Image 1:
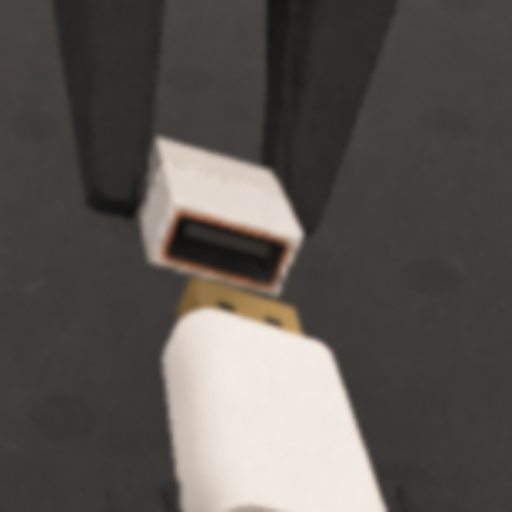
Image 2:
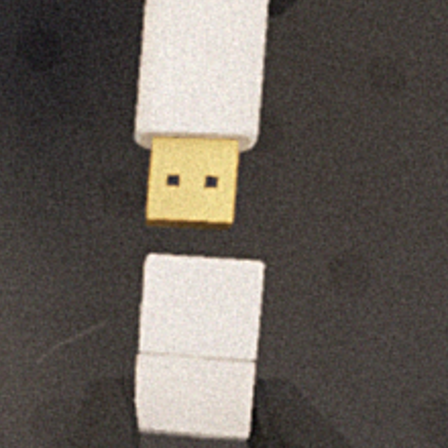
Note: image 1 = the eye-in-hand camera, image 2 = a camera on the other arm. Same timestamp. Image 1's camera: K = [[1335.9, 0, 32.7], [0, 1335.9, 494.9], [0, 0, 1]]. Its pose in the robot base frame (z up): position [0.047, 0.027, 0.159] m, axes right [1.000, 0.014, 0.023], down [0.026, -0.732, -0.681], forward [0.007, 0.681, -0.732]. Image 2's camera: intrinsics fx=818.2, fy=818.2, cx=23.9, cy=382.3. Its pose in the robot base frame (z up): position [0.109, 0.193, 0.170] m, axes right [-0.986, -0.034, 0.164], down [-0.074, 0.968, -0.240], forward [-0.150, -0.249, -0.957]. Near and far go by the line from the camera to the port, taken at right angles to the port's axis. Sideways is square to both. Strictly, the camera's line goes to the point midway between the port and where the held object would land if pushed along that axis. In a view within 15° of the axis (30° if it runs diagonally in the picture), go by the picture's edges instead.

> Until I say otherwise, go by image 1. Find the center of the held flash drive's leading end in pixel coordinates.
(235, 309)

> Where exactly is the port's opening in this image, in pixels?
(225, 250)

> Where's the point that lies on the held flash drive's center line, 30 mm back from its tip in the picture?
(269, 457)

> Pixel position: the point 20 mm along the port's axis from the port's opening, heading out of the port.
(249, 322)

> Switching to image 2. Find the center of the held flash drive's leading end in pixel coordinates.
(188, 224)

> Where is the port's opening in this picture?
(202, 261)

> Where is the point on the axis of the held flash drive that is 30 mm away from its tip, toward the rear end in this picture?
(204, 19)

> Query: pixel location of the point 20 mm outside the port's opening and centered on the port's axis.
(214, 115)

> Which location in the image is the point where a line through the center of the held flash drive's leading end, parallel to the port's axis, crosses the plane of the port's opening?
(184, 264)

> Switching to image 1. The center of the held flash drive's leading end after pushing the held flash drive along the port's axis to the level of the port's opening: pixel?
(229, 289)

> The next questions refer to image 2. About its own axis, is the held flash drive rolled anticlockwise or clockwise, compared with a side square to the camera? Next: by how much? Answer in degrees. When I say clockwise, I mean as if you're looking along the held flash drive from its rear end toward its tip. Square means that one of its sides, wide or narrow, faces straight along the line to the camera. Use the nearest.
anticlockwise, 2.1 degrees

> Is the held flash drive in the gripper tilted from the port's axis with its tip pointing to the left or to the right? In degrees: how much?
right, 0.3 degrees

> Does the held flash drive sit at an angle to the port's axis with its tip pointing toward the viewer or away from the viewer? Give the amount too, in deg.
toward, 3.3 degrees

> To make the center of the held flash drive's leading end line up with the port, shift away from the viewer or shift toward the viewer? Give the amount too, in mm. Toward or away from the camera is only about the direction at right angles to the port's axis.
toward, 4.0 mm

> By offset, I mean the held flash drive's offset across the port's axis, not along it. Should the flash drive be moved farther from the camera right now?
No

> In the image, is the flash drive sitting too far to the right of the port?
No

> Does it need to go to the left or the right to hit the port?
right
